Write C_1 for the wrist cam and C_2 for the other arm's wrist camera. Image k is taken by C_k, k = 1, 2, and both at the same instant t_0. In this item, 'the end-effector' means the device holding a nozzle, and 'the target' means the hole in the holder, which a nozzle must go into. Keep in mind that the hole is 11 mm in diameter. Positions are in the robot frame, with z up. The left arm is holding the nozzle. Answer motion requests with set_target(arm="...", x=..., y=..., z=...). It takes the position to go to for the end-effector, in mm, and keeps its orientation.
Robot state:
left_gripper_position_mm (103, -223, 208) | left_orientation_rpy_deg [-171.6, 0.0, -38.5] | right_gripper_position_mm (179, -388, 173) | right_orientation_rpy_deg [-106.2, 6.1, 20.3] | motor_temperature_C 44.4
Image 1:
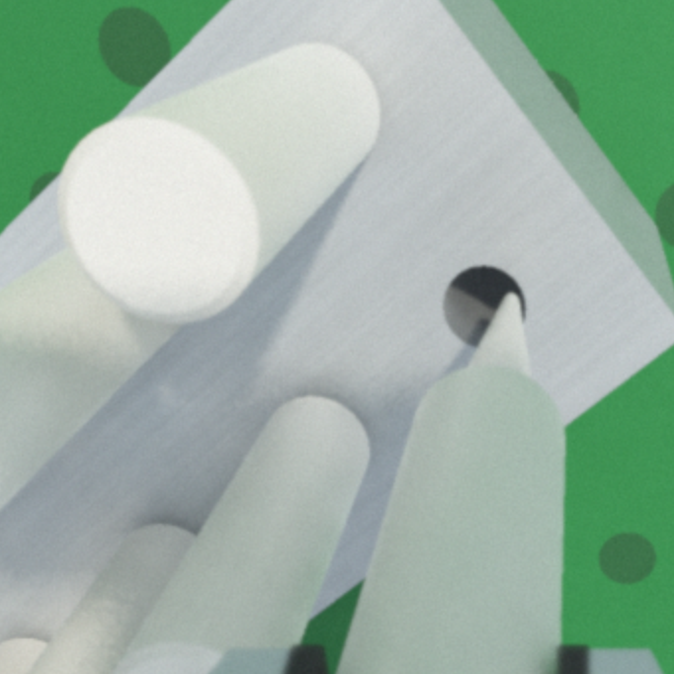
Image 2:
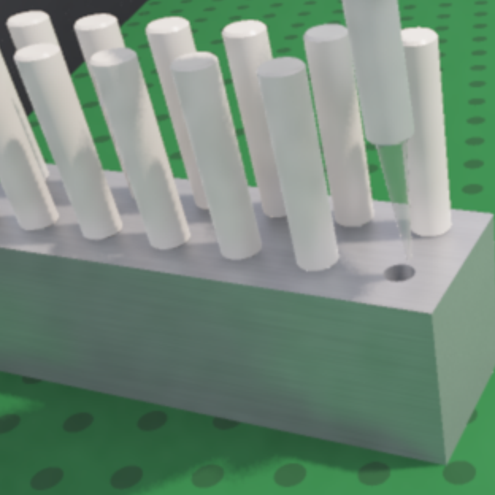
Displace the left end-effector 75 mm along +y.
set_target(arm="left", x=103, y=-148, z=208)
